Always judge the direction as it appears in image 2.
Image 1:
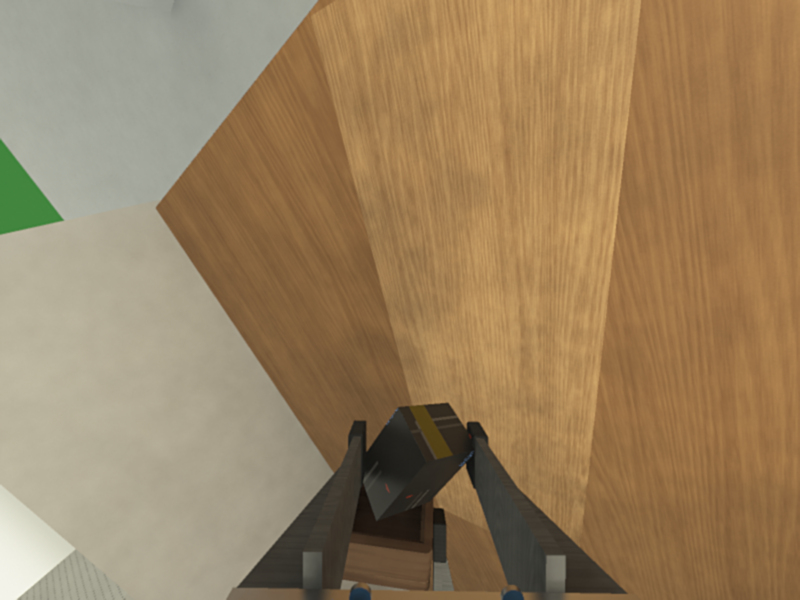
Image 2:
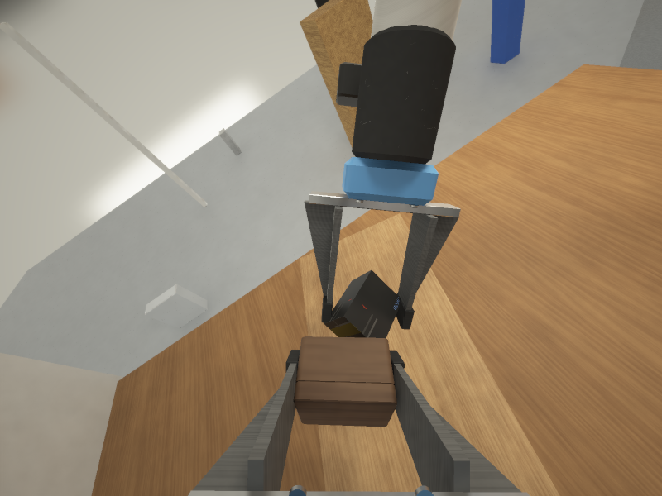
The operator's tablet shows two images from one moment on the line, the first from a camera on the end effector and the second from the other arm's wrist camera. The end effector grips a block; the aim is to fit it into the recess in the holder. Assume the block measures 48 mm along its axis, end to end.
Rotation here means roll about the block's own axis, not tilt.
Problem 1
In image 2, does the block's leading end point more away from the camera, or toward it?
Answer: Toward
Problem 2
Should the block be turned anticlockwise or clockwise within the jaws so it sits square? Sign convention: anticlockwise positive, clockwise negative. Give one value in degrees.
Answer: 30
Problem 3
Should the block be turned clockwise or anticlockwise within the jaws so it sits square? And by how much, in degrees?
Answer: Anticlockwise, 30°
